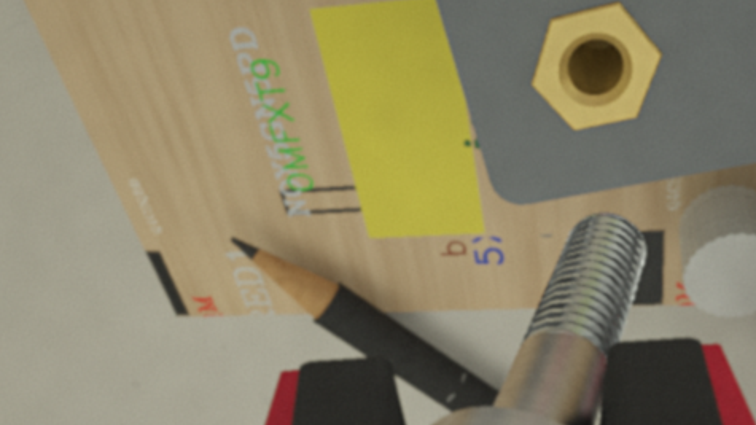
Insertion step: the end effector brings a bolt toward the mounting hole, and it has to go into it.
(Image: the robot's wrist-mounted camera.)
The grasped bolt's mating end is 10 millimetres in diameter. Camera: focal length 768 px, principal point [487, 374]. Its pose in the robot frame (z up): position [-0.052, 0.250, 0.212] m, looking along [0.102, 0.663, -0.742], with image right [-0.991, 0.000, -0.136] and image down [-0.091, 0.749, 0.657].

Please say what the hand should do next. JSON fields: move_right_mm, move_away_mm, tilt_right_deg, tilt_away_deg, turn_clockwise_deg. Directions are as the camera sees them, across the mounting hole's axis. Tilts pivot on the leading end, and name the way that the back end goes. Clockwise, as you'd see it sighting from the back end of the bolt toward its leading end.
{"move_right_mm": -3.4, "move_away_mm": 1.3, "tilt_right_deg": 10, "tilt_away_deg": -1, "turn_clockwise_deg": 0}
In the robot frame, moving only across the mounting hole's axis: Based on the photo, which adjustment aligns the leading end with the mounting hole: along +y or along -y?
+y
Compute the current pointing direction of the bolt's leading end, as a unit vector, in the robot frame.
[-0.17, -0.02, -0.99]
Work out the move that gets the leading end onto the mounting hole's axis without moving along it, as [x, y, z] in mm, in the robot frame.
[3.3, 1.4, 0.0]
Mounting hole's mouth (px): [595, 70]
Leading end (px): [607, 246]
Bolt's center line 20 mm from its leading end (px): [570, 347]
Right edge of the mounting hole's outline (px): [623, 71]
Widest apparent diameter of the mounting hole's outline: 58 px
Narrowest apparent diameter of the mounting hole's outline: 56 px
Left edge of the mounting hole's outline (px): [566, 70]
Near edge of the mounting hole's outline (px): [596, 41]
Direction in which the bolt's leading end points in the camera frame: [0.30, -0.65, 0.70]
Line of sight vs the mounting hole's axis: 20°
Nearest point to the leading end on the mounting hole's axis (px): [579, 253]
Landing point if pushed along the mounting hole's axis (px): [614, 64]
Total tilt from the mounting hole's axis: 10°
